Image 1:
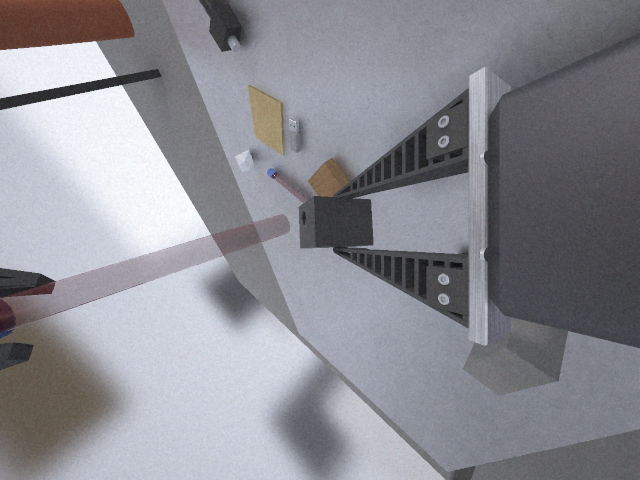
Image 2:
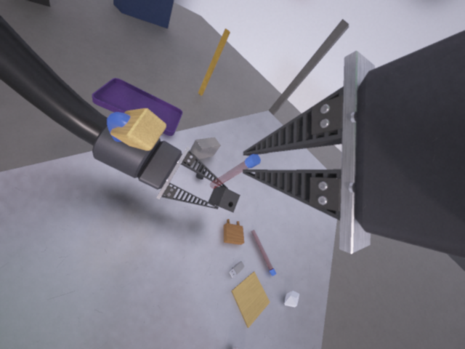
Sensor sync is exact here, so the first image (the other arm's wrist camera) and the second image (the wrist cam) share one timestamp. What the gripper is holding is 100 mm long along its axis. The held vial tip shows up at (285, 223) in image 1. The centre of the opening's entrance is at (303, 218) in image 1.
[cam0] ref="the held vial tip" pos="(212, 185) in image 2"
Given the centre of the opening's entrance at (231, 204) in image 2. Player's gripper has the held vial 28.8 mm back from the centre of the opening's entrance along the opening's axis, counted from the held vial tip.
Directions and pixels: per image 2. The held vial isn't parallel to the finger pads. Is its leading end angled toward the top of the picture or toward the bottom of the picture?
Down
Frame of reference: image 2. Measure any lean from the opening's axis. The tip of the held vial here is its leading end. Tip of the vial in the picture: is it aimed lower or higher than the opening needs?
lower
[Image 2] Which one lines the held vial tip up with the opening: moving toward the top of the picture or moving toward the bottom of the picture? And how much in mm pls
Down, 20.6 mm
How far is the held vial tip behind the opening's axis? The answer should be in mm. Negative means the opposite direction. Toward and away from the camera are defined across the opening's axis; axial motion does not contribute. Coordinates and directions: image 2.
-58.5
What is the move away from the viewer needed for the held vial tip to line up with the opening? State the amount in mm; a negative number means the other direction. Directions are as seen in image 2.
58.5
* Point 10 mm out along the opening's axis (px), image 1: (290, 218)
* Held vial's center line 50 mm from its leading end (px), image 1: (160, 263)
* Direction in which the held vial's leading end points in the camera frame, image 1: [0.83, -0.32, 0.46]
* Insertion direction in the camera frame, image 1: [0.93, -0.01, 0.36]
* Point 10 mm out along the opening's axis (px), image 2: (234, 205)
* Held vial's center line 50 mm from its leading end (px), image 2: (229, 174)
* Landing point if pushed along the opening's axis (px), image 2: (204, 184)
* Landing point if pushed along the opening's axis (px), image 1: (341, 224)
